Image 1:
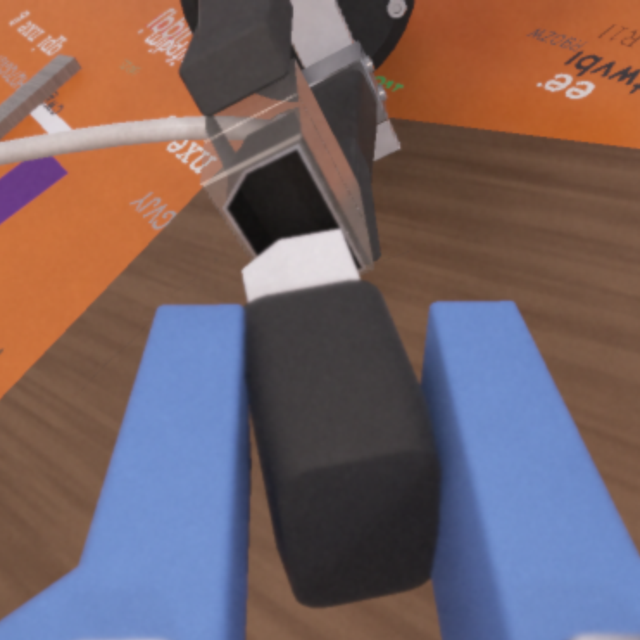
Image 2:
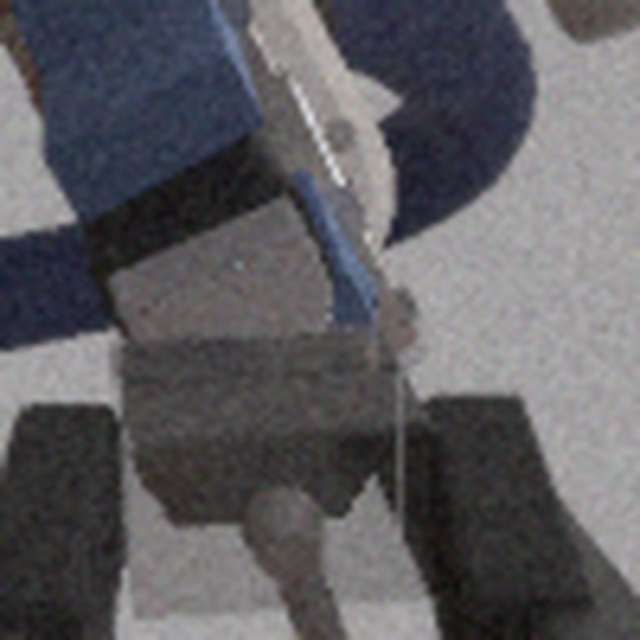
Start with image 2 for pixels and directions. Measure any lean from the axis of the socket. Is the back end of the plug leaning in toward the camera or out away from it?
toward

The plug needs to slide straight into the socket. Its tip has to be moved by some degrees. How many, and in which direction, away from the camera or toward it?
7 degrees, toward the camera.

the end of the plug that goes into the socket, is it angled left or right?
right

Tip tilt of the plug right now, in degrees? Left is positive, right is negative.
-2°

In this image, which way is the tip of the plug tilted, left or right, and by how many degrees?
Right, 2 degrees

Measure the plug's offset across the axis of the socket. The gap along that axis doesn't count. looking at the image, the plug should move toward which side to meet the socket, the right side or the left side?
the left side
